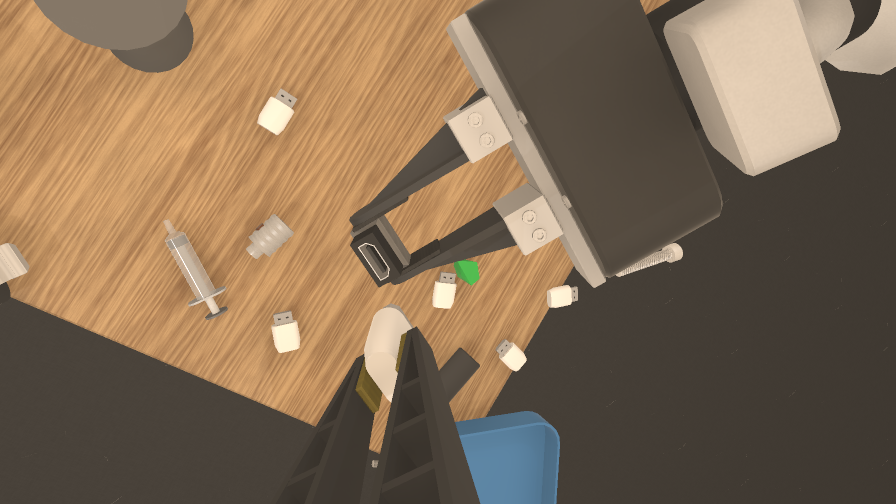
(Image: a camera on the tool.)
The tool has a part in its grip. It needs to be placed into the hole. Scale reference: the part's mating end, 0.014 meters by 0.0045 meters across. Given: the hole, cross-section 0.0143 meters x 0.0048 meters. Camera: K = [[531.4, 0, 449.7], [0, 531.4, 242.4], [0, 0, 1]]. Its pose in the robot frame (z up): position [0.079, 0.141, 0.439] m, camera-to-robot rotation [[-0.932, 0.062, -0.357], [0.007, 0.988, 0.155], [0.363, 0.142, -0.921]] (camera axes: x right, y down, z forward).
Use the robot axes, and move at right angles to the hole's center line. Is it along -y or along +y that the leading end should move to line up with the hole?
-y
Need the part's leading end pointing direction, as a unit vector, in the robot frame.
[-0.36, -0.17, -0.92]
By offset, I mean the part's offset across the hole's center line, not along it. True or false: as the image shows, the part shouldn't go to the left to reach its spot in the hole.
False
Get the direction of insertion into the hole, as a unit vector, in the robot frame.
[-0.36, -0.18, -0.92]
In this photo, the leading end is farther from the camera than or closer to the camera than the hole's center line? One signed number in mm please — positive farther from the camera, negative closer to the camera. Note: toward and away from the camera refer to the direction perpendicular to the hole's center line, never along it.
5.6
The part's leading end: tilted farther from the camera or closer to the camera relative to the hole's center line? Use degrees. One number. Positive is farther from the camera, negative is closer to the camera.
0
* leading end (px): (401, 321)
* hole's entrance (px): (375, 260)
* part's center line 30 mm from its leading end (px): (391, 375)
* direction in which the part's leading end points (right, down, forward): [0.00, -0.32, 0.95]
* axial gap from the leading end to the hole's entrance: 29.0 mm
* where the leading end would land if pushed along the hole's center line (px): (408, 284)
